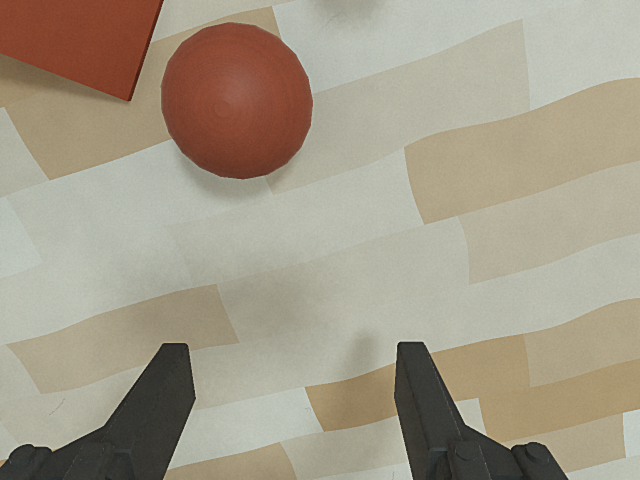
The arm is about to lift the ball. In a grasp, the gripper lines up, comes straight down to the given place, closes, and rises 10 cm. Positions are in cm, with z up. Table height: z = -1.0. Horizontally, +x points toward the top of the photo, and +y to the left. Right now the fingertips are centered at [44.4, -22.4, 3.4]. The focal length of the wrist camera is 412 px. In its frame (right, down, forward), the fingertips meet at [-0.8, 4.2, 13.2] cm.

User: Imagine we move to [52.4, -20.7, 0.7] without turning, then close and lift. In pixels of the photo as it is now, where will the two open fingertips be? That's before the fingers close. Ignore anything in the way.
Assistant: [135, 107] and [341, 104]

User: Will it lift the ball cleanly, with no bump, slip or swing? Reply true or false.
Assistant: true

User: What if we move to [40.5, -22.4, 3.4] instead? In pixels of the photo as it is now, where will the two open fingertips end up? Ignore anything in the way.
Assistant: [204, 463] and [388, 462]

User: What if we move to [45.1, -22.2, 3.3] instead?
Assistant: [183, 352] and [387, 350]
